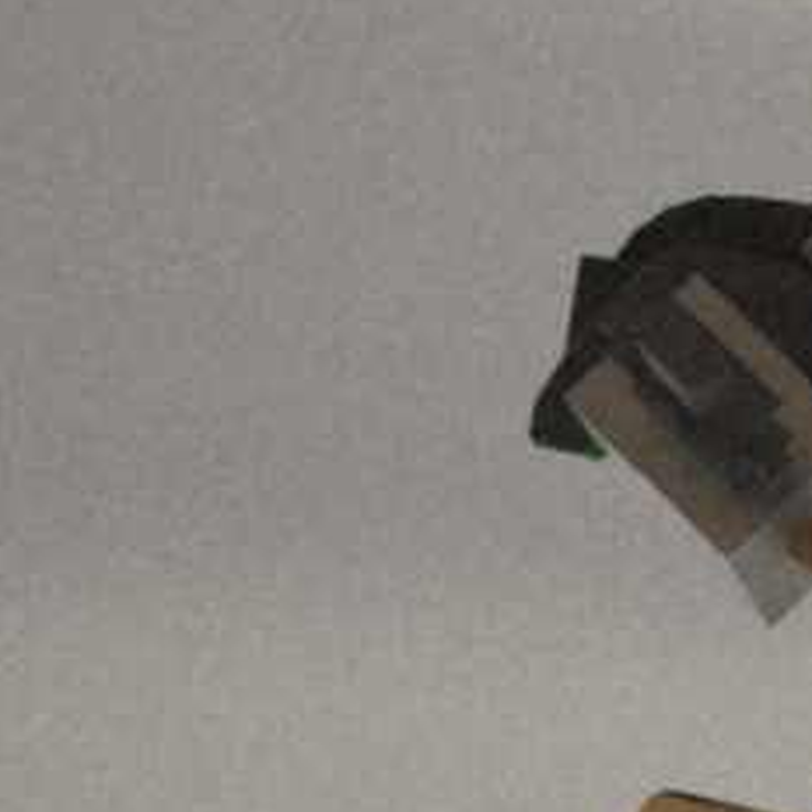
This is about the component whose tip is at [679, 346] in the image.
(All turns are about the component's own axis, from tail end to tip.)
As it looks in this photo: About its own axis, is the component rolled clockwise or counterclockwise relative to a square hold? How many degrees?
clockwise, 31 degrees
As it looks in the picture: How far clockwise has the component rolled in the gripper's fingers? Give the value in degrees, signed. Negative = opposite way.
+31
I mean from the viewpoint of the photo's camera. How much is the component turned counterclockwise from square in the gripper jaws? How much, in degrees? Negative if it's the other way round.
-31
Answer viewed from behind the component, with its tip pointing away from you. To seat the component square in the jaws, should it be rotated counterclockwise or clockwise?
clockwise
